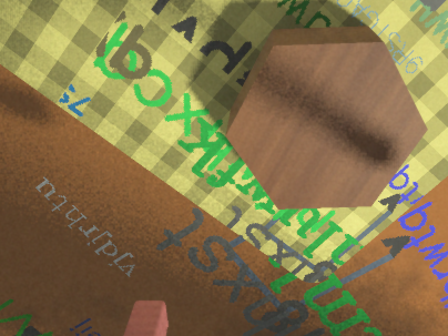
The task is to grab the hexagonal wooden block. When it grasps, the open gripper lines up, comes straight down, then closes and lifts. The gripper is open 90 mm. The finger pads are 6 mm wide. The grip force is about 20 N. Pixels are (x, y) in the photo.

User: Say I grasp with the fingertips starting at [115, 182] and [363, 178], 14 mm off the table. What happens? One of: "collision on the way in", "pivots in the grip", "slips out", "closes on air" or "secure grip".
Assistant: collision on the way in
